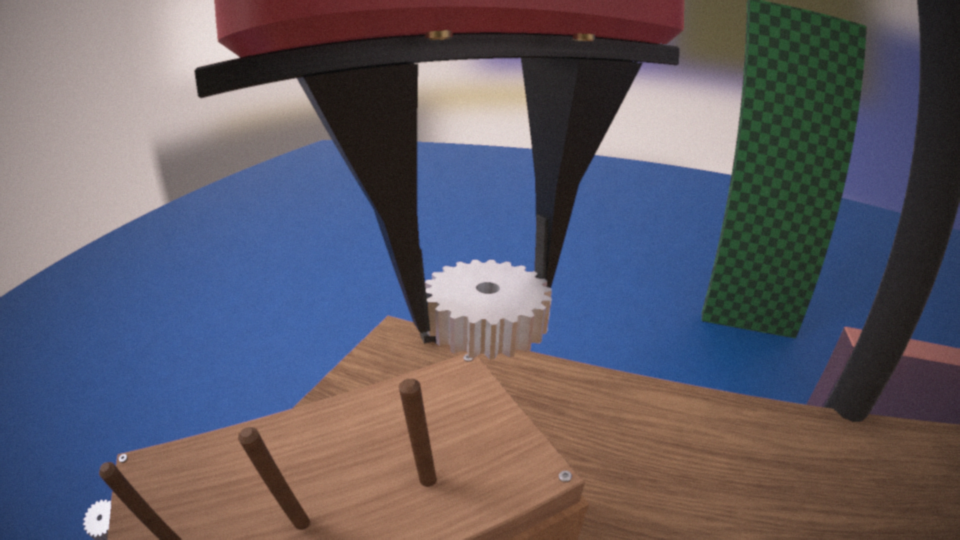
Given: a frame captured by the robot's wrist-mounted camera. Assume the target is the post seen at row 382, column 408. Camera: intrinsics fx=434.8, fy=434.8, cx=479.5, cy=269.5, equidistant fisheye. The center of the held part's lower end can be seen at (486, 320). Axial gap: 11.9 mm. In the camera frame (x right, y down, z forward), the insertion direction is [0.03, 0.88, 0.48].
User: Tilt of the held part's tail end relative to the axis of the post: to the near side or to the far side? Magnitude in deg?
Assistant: far side, 1°
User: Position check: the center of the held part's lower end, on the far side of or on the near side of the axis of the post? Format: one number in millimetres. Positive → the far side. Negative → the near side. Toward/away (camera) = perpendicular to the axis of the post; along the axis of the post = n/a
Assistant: 11.1
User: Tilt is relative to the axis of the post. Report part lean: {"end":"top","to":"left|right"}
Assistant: {"end":"top","to":"right"}
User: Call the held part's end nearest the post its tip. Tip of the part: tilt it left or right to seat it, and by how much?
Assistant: Right by 3°
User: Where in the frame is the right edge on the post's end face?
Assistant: (415, 382)
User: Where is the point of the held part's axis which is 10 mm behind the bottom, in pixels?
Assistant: (487, 292)
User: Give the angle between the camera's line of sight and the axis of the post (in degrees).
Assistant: 47°
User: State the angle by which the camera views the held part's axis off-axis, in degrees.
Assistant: 56°
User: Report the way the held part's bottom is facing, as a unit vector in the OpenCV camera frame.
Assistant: [-0.03, 0.89, 0.46]
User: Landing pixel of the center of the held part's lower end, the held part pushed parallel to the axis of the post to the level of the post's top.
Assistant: (487, 351)
